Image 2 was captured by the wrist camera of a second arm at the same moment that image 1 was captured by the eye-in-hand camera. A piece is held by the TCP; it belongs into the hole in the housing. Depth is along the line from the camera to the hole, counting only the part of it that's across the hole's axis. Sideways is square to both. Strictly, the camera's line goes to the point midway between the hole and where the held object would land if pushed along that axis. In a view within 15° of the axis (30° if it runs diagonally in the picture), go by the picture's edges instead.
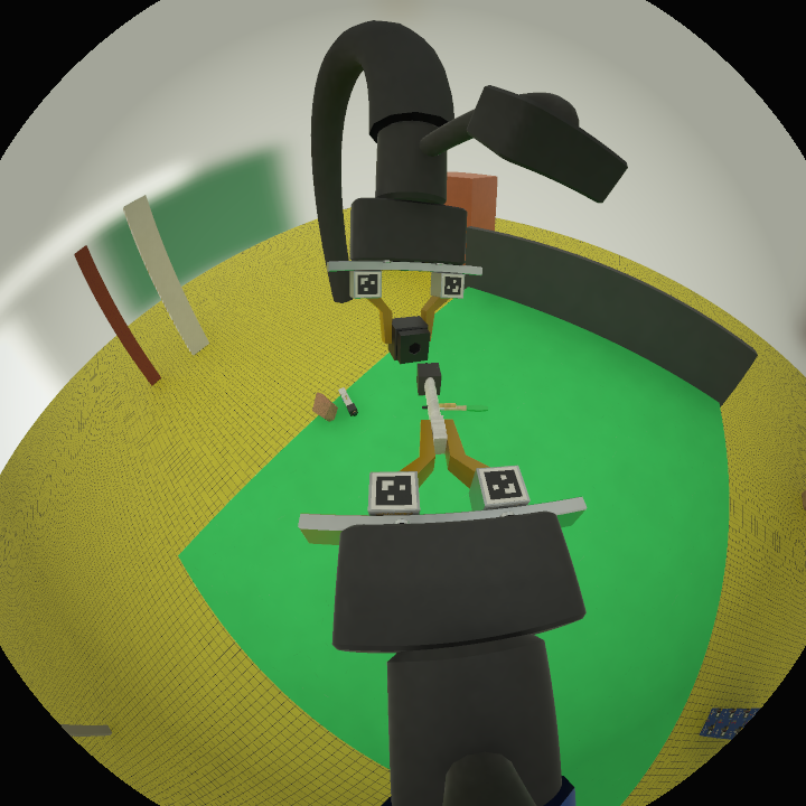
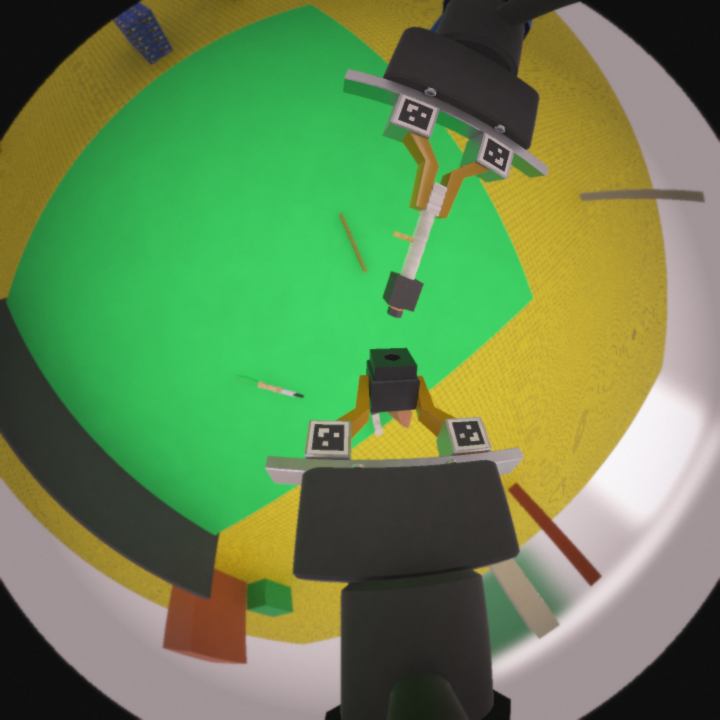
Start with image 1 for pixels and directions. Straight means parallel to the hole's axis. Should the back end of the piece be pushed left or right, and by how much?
Right, 13.2°
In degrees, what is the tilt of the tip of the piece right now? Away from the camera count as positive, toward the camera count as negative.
+10.0°
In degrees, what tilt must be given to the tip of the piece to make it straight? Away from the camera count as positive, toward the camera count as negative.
-10.0°
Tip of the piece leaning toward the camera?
No
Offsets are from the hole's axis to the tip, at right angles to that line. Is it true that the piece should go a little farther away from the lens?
No
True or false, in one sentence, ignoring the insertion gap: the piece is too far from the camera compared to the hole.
True, it is too far from the camera.
